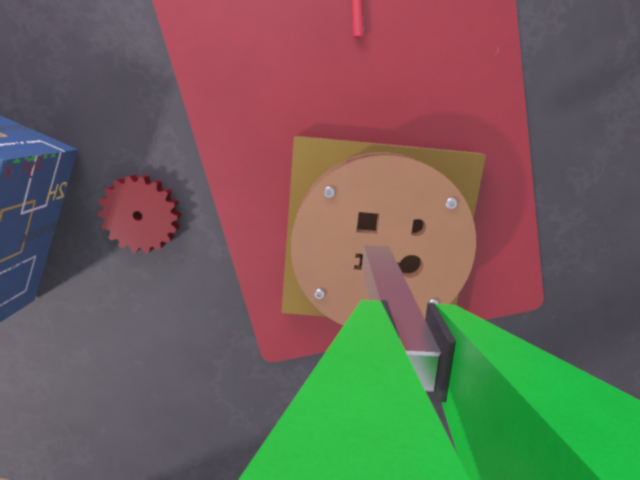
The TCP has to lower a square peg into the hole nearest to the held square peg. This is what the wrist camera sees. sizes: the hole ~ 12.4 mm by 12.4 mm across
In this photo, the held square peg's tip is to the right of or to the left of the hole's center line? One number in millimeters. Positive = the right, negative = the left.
-3.5
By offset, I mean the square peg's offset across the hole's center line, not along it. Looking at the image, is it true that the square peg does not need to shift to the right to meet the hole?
No
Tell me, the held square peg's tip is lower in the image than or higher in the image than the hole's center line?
higher
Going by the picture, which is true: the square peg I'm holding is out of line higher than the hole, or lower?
higher
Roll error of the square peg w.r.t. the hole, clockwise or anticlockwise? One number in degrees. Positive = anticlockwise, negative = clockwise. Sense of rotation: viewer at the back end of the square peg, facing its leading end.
2.2
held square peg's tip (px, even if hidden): [375, 257]
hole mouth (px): [368, 223]
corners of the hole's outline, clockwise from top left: [358, 211], [379, 213], [377, 234], [356, 232]
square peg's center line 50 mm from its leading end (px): [392, 306]
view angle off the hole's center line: 15.2 deg
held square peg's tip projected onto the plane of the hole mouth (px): [362, 220]
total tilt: 0.0 deg
